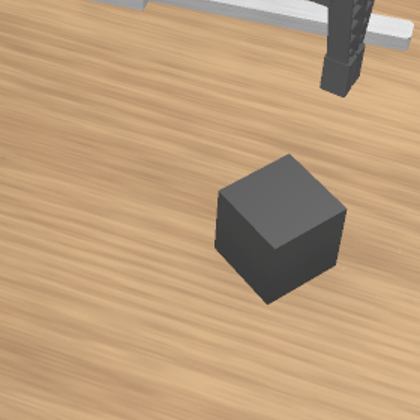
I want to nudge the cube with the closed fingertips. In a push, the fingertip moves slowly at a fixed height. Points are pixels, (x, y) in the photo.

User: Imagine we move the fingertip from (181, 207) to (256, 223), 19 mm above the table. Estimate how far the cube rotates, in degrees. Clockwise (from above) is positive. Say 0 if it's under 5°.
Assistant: -6
